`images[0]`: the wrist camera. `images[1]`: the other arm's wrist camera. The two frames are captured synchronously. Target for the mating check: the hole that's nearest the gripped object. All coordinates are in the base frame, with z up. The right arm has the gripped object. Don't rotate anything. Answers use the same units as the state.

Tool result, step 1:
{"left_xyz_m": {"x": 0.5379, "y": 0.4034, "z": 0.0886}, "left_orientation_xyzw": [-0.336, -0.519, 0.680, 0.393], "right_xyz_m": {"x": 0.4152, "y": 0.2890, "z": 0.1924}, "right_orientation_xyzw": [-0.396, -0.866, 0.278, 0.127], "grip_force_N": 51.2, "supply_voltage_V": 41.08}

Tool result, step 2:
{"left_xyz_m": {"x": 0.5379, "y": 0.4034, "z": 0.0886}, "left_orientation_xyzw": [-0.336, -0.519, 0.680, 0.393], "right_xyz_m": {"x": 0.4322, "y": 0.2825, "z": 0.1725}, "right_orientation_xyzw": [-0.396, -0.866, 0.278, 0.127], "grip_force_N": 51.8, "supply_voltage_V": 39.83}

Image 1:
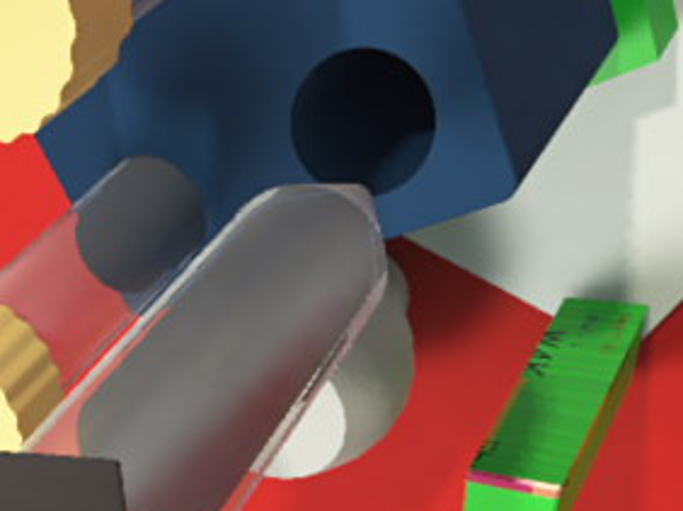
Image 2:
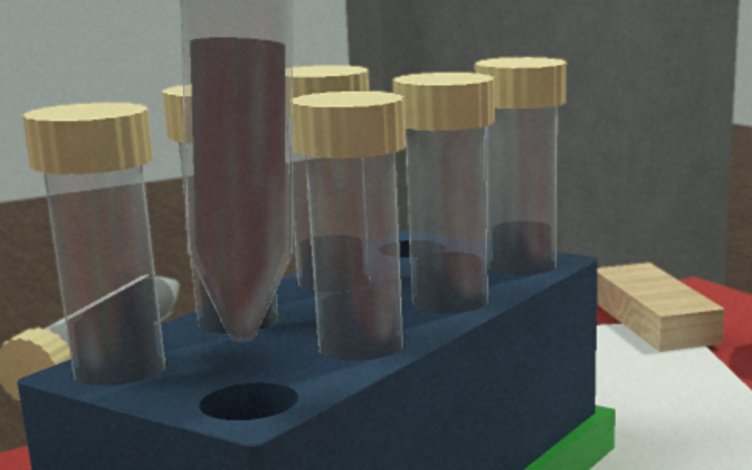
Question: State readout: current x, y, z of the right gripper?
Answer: {"x": 0.4322, "y": 0.2825, "z": 0.1725}

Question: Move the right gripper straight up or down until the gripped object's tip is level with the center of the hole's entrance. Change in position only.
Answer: {"x": 0.0000, "y": 0.0000, "z": -0.0174}
